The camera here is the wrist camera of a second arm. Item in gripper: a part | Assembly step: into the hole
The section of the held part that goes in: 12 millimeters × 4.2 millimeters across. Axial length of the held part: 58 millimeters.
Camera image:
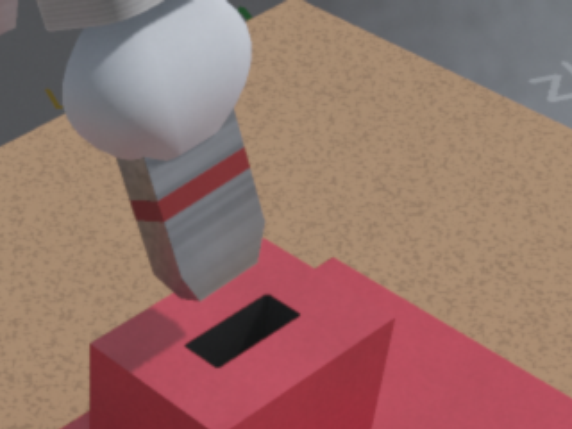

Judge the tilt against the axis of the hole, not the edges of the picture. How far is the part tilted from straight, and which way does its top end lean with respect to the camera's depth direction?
15.3 degrees, top end away from the camera
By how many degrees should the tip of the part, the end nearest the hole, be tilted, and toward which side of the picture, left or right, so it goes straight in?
20.5° to the left
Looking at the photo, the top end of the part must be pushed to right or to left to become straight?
right
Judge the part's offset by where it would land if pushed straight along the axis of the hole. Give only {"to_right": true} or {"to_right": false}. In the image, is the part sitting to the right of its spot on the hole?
{"to_right": false}
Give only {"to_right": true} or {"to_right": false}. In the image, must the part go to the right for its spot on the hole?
{"to_right": true}
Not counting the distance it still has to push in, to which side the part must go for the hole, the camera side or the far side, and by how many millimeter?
To the far side, 2.7 mm.
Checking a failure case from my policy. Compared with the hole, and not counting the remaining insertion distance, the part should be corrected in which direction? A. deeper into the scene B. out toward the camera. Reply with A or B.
A
